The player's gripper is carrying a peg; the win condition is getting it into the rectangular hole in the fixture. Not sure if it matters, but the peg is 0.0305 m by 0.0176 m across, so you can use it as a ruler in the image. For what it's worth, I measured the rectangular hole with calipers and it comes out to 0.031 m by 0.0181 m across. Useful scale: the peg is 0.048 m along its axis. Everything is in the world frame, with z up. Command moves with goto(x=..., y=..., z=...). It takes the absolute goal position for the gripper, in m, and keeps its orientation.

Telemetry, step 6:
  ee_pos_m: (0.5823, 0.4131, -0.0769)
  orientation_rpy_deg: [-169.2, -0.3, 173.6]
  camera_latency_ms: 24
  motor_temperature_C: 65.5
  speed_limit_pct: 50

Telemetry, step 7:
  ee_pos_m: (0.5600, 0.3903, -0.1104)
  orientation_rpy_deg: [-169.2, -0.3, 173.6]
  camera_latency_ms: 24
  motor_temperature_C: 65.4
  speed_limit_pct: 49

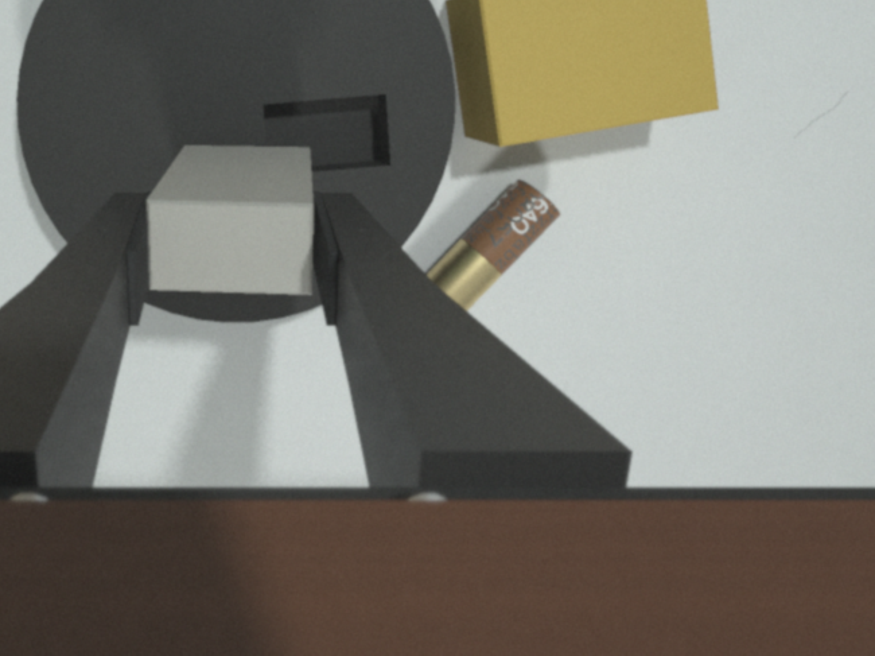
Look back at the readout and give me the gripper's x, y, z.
(0.5600, 0.3903, -0.1104)
